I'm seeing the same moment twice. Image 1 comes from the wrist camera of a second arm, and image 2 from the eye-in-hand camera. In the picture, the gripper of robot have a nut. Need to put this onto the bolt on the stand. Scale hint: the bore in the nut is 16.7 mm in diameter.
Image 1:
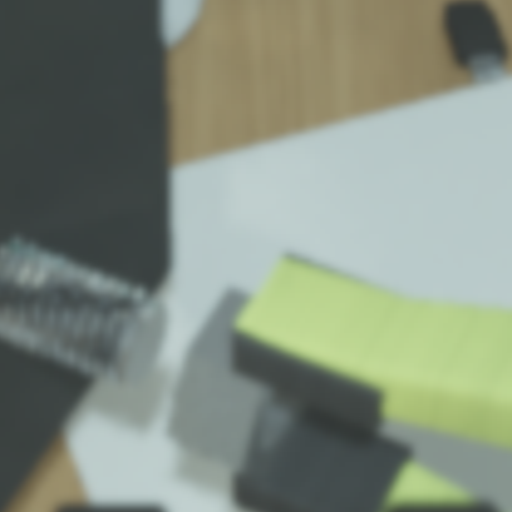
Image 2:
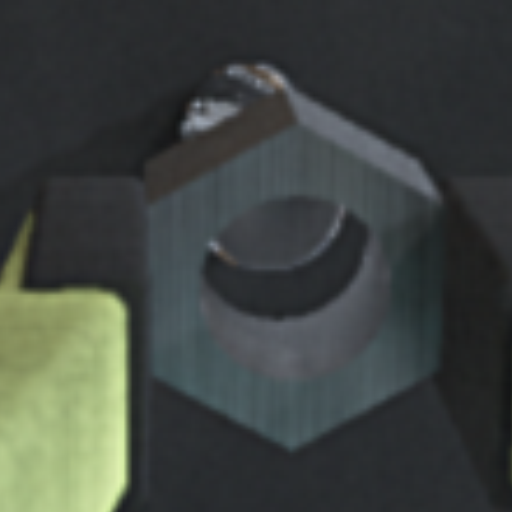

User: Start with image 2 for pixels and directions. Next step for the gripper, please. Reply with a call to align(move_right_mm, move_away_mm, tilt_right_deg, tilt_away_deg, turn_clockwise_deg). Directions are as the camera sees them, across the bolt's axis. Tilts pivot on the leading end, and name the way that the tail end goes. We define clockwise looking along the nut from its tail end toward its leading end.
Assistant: align(0.0, -0.2, 0, 0, 0)
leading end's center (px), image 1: (207, 368)
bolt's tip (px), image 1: (148, 345)
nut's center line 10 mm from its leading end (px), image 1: (263, 391)
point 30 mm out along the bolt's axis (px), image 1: (315, 414)
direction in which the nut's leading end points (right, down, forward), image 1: [-0.88, -0.34, 0.33]
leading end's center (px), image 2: (280, 236)
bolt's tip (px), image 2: (270, 200)
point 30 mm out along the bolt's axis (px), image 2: (303, 312)
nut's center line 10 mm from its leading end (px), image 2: (291, 274)
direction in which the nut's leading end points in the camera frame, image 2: [-0.05, -0.15, 0.99]
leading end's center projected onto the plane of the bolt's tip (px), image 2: (270, 201)
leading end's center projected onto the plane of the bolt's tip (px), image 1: (148, 345)
